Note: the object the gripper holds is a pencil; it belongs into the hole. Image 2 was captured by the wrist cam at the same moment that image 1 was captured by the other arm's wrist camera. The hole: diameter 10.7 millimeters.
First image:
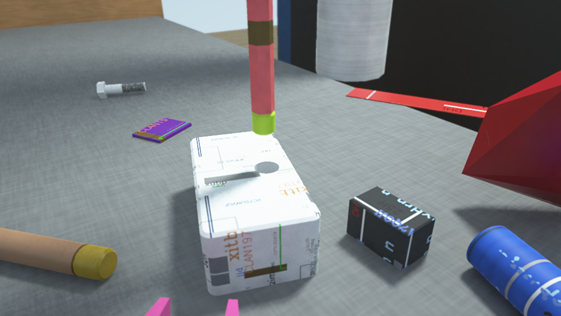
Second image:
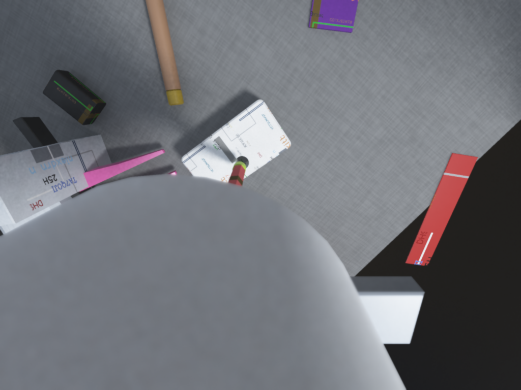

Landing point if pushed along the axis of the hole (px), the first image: [265, 167]
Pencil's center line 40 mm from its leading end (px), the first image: [260, 26]
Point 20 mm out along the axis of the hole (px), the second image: [240, 169]
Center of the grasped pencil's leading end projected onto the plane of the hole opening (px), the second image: [241, 162]
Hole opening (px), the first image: [266, 167]
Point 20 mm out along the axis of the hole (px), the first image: [265, 122]
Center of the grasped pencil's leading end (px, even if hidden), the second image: [239, 167]
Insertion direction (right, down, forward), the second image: [0.00, -0.35, 0.94]
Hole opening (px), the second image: [242, 162]
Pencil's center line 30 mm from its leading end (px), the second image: [235, 180]
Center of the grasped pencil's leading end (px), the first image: [263, 132]
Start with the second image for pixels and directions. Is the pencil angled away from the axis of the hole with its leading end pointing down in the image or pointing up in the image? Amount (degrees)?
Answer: 0°
